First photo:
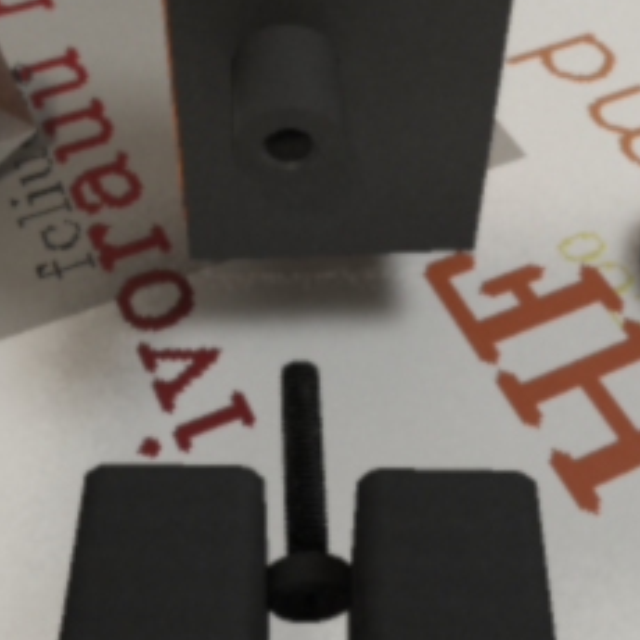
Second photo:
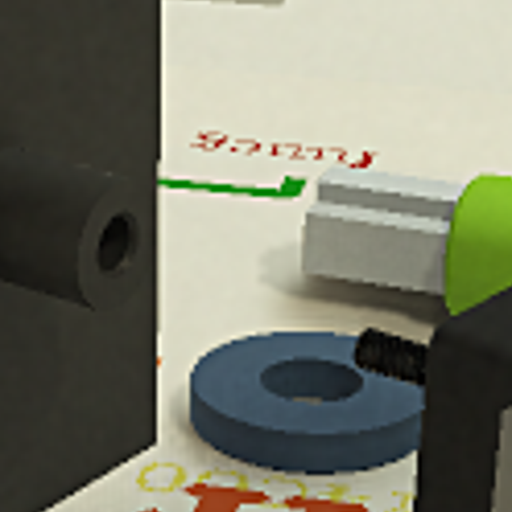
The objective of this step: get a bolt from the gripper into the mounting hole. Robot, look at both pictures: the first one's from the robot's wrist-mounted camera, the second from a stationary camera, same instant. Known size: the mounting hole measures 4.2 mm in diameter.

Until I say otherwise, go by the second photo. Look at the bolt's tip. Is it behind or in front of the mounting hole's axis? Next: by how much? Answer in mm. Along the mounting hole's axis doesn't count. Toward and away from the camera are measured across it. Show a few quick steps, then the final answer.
The second photo: tip at [364, 347], mounting hole at [118, 245]
The first photo: tip at [299, 370], mounting hole at [289, 149]
Let g be the gap along the axis, d the offset away from the second photo's camera, and s the offset downward in the second photo
s ≈ 2.1 mm
In the second photo it looks 18.1 mm out along the axis: 0.84 g + 0.54 d = 18.1
In the first photo it looks 0.0 mm across the axis (right is positive): 0.87 d - 0.49 s = 0.0
Solving: g = 20.8 mm, d = 1.2 mm
Answer: Behind, 1.2 mm
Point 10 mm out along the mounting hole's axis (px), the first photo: [293, 238]
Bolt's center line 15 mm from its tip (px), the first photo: [308, 565]
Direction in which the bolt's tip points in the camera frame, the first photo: [-0.05, -0.67, 0.74]
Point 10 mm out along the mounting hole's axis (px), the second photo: [233, 278]
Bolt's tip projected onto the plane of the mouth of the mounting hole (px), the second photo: [118, 275]
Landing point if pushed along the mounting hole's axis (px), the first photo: [289, 168]

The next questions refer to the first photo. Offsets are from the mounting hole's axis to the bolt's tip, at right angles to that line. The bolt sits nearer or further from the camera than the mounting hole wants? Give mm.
Further, 2.4 mm.

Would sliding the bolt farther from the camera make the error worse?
Yes
